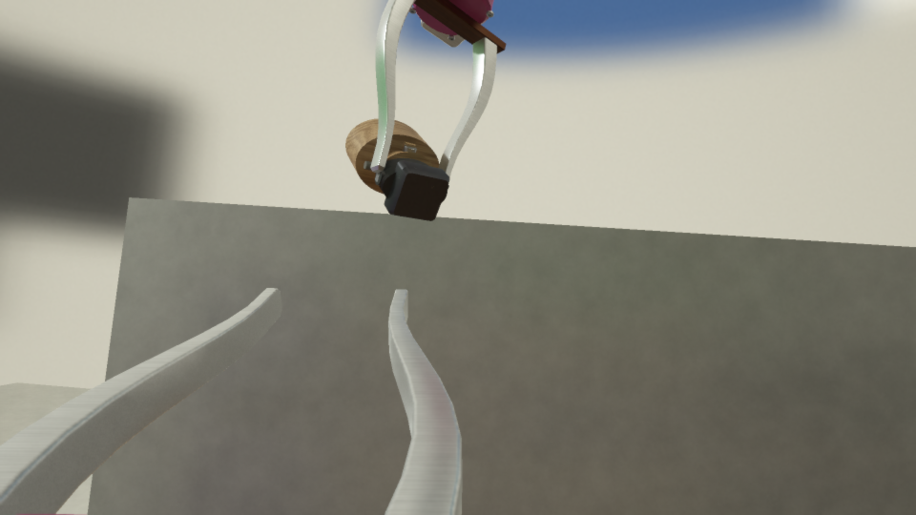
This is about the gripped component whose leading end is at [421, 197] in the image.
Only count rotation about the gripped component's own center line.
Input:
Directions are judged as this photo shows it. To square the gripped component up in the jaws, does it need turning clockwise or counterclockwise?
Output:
Clockwise
